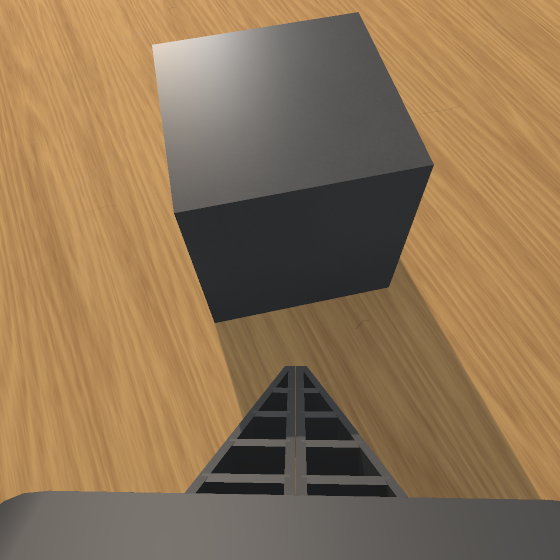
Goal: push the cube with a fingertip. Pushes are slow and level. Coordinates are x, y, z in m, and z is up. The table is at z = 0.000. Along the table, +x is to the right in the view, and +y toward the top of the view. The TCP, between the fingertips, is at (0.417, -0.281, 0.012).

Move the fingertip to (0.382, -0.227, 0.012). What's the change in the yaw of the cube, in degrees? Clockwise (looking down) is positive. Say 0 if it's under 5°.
38

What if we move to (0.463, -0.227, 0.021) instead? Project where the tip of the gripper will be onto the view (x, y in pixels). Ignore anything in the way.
(435, 207)
